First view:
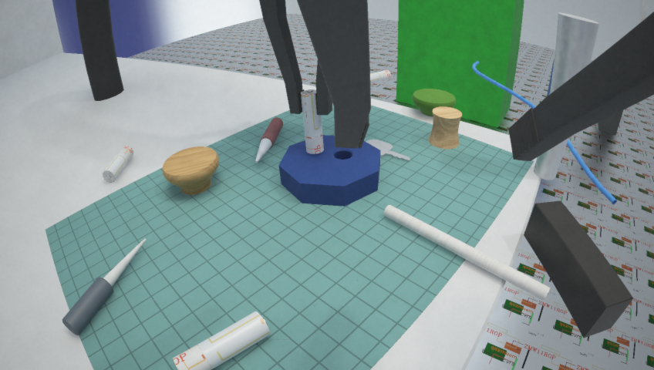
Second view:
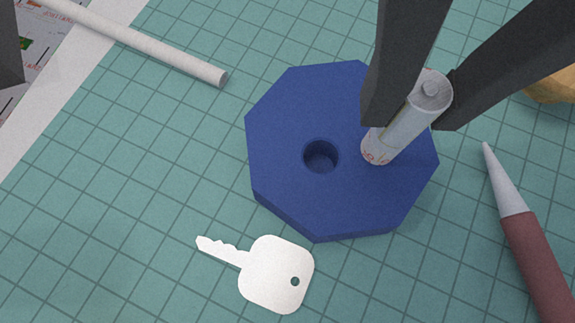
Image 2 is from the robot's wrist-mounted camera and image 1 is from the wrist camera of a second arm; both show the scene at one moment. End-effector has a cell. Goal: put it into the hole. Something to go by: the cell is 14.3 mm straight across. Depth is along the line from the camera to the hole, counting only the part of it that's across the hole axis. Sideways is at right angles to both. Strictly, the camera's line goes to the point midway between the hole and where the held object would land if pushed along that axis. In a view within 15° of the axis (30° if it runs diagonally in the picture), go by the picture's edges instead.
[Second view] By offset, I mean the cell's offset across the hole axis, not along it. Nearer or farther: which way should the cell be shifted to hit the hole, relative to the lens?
Nearer
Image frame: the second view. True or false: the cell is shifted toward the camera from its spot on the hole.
False
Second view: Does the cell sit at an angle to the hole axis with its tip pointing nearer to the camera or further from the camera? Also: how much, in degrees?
2.5 degrees further
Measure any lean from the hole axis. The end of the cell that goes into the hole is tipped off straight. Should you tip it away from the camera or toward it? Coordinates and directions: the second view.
toward
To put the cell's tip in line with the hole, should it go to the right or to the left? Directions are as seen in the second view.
left
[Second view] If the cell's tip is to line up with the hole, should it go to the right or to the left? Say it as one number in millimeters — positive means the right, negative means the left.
-20
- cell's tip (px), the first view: [315, 150]
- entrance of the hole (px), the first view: [343, 154]
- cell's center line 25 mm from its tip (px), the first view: [312, 122]
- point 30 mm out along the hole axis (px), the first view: [342, 120]
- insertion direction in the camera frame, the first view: [0.04, 0.82, 0.57]
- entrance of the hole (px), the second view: [321, 155]
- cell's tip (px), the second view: [377, 148]
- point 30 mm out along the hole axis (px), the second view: [329, 121]
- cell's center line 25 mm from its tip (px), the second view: [398, 124]
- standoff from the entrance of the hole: 2 mm
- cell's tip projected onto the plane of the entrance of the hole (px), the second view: [376, 150]
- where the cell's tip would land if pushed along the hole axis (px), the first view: [315, 152]
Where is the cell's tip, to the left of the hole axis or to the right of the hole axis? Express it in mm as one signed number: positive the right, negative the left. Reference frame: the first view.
-23
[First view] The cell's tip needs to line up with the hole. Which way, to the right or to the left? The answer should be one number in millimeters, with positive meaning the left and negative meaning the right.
-23
